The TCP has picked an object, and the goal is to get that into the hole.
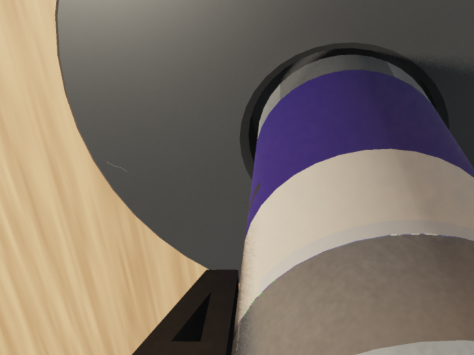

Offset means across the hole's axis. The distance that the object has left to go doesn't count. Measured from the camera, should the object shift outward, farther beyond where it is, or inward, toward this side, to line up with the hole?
Outward

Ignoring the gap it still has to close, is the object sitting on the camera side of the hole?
Yes

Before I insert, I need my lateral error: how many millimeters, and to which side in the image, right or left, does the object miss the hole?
0.6 mm, right

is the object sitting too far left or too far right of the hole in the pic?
too far right

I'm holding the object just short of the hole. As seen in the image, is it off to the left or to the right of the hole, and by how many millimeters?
To the right, 0.6 mm
